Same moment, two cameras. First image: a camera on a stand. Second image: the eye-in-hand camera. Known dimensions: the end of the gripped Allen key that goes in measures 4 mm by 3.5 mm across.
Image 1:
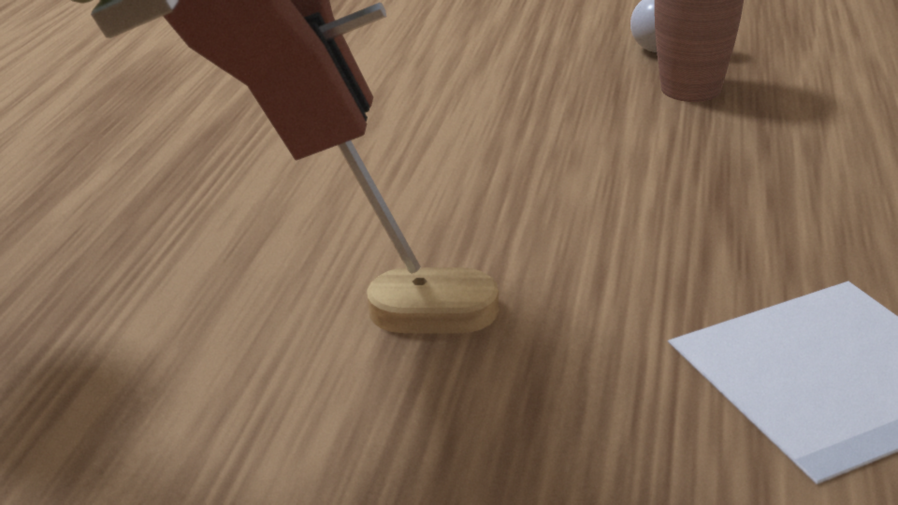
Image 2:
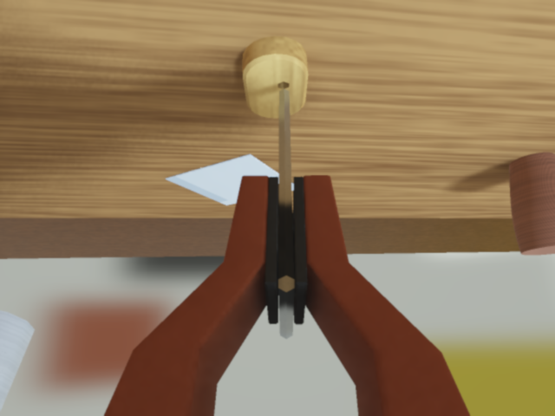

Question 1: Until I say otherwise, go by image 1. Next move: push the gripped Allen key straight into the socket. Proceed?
No. Tilt the gripped Allen key's rear end 22° right, pivoting on its tip. Shift the gripped Allen key 1.1 mm right. Then guide it straight in.
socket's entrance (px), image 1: (419, 281)
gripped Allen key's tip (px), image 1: (414, 269)
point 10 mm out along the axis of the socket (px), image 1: (417, 251)
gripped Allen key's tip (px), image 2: (284, 93)
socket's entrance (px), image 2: (283, 85)
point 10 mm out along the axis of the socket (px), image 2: (284, 110)
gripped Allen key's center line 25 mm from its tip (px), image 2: (284, 142)
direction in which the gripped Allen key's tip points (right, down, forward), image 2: [0.00, -0.78, 0.63]
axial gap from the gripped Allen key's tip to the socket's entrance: 4.0 mm
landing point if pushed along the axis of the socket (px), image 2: (283, 83)
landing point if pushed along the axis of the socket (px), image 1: (415, 281)
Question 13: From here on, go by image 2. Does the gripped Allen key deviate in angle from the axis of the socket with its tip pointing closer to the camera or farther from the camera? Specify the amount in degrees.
22° farther
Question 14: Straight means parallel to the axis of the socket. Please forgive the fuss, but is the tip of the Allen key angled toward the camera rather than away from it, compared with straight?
No
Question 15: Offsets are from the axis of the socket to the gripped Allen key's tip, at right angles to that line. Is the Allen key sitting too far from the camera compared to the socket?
No
